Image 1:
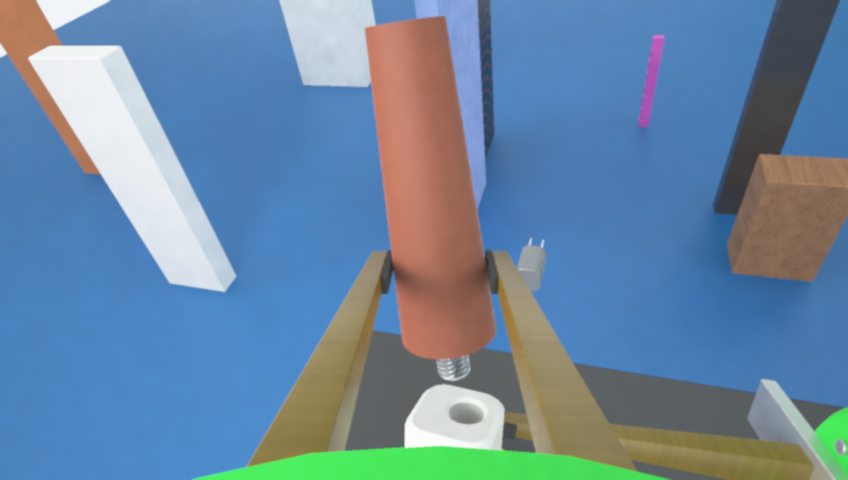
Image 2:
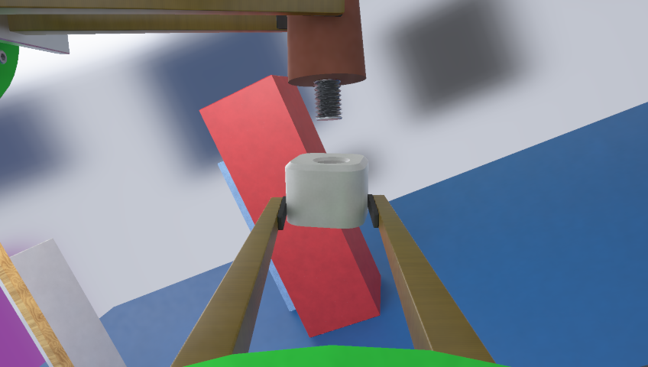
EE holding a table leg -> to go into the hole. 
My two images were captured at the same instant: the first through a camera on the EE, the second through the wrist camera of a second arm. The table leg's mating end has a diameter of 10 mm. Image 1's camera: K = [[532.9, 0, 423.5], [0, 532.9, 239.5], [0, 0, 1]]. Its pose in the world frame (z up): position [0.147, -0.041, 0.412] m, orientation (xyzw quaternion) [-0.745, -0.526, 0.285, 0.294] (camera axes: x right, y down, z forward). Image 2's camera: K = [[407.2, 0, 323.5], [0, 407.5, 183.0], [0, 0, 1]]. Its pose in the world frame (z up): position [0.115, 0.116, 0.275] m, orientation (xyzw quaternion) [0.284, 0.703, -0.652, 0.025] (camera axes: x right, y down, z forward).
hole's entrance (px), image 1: (466, 410)
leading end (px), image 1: (454, 371)
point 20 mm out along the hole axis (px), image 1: (469, 354)
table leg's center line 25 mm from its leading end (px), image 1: (444, 298)
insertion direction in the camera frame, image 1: [-0.02, 0.94, 0.33]
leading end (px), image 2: (329, 119)
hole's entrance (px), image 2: (331, 160)
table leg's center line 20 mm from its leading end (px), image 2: (326, 63)
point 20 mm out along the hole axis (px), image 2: (330, 103)
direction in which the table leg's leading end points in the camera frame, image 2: [0.05, 0.99, 0.09]
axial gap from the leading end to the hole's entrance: 14.1 mm
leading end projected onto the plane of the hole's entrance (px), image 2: (329, 158)
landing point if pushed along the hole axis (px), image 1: (452, 409)
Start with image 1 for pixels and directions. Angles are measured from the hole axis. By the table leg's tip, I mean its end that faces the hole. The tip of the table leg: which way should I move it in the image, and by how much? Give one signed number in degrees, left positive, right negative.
9°
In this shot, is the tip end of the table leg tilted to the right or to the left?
It's tilted to the right.
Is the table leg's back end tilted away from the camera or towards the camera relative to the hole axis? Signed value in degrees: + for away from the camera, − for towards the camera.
-2
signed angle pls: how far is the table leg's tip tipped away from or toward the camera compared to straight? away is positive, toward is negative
+2°
